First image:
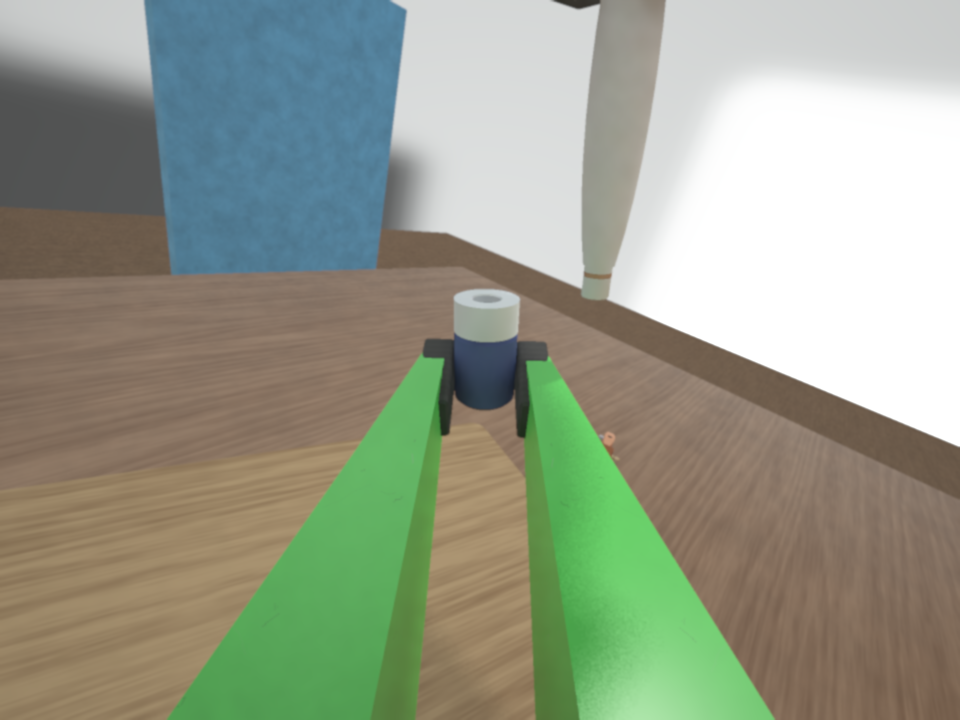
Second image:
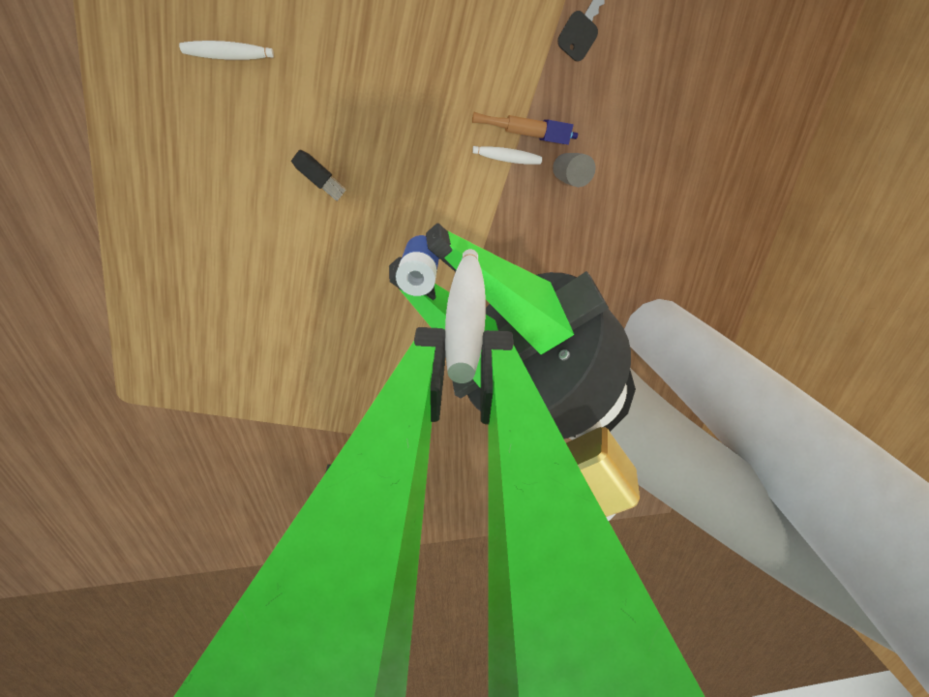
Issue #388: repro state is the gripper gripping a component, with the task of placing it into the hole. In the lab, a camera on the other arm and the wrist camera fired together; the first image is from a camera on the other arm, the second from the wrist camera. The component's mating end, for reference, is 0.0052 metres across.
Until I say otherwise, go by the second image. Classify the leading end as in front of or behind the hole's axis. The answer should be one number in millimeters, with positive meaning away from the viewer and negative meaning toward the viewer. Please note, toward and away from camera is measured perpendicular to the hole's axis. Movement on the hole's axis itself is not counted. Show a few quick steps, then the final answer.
The second image: leading end at (470, 256), hole at (415, 278)
The first image: leading end at (594, 296), hole at (486, 298)
Let g be the gap along the axis, d the offset away from the second image's camera, and s the offset to the right in the second image
s ≈ 17.2 mm
In the second image it looks -12.2 mm out along the axis: 0.48 g + 0.87 d - 0.11 s = -12.2
In the first image it looks 0.9 mm out along the axis: 0.96 g - 0.18 d - 0.23 s = 0.9
Solving: g = 2.6 mm, d = -13.3 mm
Final answer: -13.3
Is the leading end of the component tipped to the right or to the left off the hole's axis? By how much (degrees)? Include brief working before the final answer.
Leading end at (470, 256)
50 mm back along its center line: (463, 346)
If it were straight, that would be at (467, 346)
The difference has a component of 3.8 px to the left
At about 4.31 px/mm, that's 3.8 / 4.31 = 0.9 mm
Its tail end leans asin(0.9 / 50) = 1° that way, so its leading end points to the right
Final answer: right, 1 deg
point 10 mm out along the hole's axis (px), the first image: (488, 249)
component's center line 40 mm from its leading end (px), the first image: (627, 42)
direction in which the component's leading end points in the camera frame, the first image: [-0.01, 0.91, 0.42]
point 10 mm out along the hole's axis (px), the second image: (411, 292)
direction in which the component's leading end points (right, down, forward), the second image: [0.04, -0.60, 0.80]
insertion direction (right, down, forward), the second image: [0.03, -0.60, 0.80]
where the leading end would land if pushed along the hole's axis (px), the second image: (470, 253)
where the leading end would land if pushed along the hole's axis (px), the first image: (592, 308)
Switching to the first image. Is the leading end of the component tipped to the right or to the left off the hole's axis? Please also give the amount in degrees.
right, 1 deg
